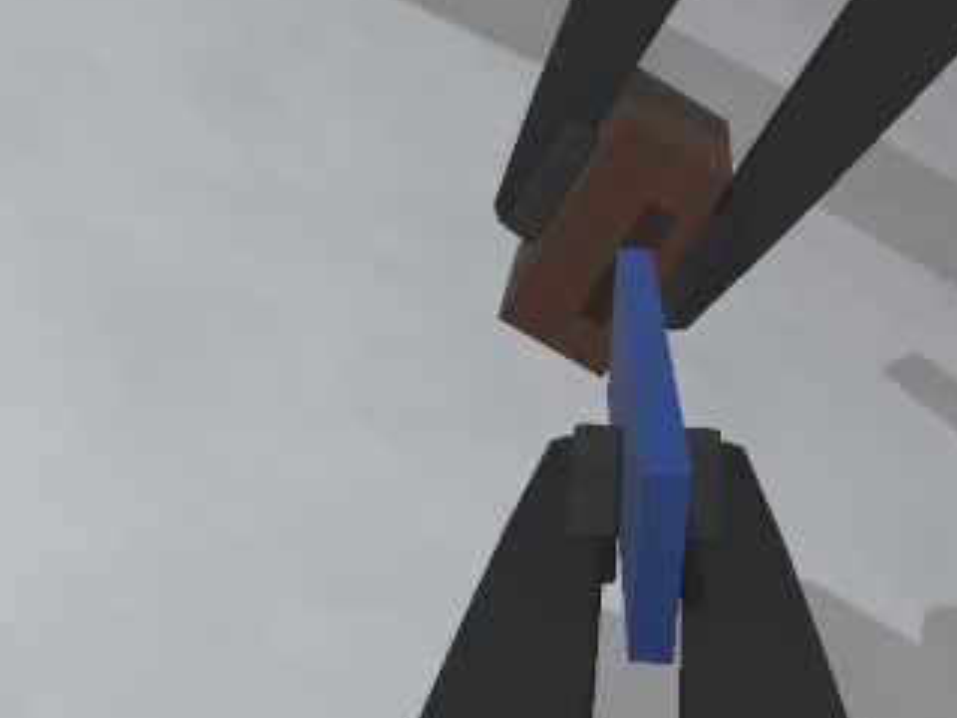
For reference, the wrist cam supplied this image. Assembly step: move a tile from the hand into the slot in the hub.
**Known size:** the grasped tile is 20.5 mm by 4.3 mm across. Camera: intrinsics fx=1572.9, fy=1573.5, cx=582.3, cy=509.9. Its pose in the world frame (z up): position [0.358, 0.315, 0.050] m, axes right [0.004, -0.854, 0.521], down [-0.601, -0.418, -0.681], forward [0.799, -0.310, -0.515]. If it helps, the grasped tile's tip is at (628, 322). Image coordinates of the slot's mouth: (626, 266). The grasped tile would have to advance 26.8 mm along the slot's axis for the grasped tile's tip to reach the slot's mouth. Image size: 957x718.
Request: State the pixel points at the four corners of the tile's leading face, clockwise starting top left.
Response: (617, 247), (650, 249), (638, 394), (607, 392)
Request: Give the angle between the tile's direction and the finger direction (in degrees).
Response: 13°
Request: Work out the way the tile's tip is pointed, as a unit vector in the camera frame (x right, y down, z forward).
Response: [-0.01, -0.43, 0.90]
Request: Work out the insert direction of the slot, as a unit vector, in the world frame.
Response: [0.99, -0.12, -0.10]
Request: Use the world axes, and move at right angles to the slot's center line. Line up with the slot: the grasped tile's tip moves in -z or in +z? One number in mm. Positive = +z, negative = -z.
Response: -1.9
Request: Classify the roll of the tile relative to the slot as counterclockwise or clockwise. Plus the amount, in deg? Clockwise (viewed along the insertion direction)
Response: counterclockwise, 27°
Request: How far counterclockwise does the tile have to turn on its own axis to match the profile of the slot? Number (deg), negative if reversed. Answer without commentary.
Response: -27
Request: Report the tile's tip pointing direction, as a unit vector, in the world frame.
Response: [0.98, -0.09, -0.18]
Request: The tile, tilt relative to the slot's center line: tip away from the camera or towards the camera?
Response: away
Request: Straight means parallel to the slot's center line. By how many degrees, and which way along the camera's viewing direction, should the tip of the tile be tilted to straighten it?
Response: 3° toward the camera
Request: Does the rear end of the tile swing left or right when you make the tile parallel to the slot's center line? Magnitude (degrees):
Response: left, 4°
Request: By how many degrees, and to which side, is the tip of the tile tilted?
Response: 4° to the left
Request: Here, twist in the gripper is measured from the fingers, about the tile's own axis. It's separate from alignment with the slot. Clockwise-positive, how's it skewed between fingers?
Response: +2°
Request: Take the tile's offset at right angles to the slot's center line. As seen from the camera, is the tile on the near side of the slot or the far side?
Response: near
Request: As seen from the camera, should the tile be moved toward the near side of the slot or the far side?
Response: far
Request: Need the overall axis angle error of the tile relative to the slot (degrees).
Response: 5°
